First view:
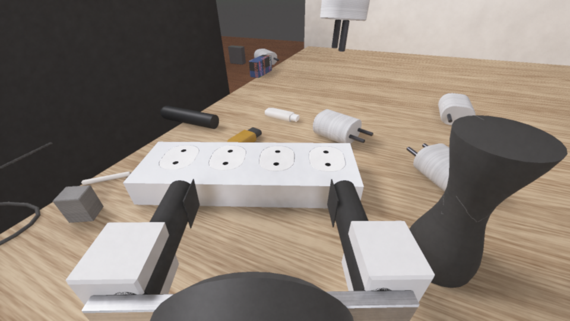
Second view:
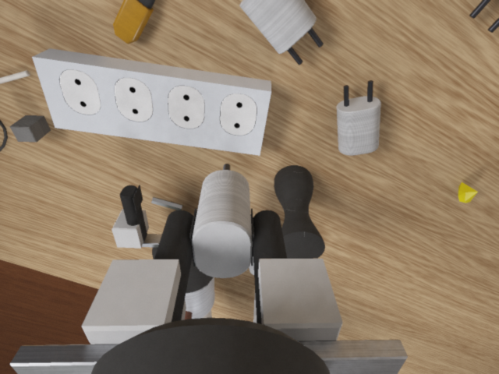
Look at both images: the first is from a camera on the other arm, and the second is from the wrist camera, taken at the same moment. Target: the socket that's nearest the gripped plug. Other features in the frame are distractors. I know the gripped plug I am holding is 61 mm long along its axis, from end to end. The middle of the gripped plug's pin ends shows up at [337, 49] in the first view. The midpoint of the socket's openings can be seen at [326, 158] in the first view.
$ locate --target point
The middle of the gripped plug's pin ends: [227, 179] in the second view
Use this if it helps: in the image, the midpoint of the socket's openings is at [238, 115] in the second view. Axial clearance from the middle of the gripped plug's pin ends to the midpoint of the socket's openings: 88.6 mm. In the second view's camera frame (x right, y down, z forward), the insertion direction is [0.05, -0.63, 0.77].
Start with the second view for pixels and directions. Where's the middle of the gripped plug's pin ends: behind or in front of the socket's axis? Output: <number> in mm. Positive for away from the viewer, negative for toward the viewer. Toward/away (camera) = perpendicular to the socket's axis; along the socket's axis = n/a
-0.2

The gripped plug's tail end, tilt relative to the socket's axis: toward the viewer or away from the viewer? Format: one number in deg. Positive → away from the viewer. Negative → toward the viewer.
-7

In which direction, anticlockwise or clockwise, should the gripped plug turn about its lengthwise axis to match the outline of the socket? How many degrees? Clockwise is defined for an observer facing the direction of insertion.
6° clockwise

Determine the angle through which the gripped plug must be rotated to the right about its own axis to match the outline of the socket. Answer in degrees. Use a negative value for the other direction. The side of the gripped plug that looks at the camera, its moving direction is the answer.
+6

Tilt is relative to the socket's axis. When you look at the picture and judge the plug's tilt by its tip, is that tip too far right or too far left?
The tip is too far left.

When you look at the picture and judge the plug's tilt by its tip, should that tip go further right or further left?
The tip should go further right.
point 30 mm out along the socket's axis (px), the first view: [329, 127]
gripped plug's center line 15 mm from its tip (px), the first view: [341, 24]
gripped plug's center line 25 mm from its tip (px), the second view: [225, 204]
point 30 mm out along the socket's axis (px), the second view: [235, 133]
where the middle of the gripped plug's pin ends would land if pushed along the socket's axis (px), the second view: [238, 115]
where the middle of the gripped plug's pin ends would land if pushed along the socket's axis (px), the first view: [327, 157]

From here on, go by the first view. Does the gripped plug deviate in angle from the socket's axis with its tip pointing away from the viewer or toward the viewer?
toward
